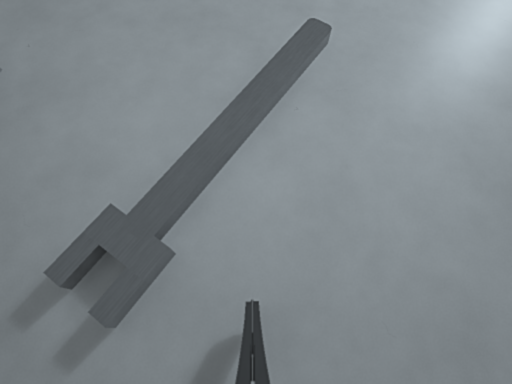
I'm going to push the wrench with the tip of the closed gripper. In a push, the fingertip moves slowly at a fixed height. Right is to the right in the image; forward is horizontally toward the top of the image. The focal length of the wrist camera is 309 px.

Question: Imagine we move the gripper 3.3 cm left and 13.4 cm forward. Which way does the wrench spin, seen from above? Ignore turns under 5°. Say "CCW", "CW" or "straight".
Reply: straight
